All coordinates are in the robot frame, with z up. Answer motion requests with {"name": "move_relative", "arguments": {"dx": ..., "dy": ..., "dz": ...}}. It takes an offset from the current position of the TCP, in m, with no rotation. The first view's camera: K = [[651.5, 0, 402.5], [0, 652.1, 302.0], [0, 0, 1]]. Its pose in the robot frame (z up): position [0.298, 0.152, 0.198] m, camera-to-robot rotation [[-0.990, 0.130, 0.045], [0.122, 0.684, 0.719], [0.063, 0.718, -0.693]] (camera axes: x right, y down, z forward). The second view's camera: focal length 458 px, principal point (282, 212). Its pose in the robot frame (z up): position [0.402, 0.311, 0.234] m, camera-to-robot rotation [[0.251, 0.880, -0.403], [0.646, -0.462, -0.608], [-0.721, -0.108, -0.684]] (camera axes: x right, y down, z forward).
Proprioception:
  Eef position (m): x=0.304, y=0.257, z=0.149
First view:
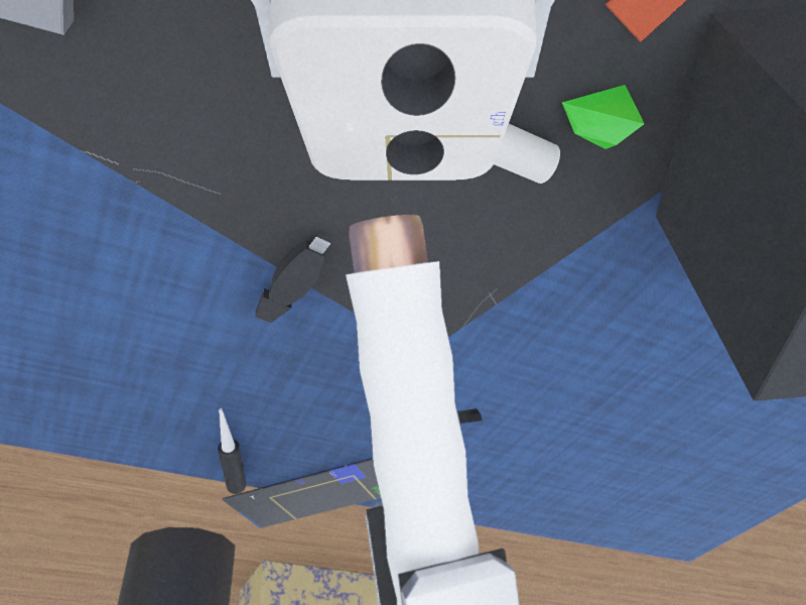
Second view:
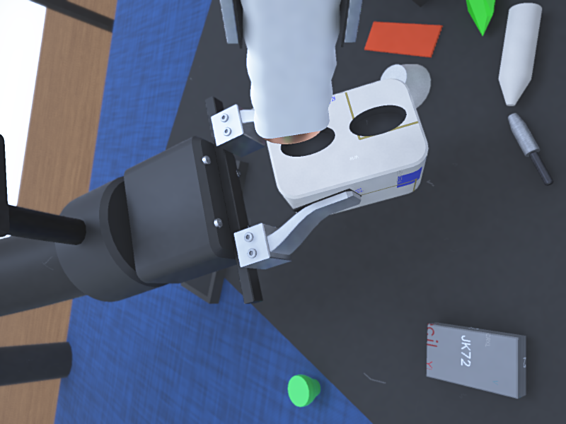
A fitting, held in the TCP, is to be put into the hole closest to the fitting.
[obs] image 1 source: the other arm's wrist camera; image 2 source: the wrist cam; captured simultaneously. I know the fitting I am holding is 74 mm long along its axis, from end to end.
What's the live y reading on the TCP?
0.257
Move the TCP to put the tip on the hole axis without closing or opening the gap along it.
{"name": "move_relative", "arguments": {"dx": -0.005, "dy": 0.003, "dz": -0.002}}
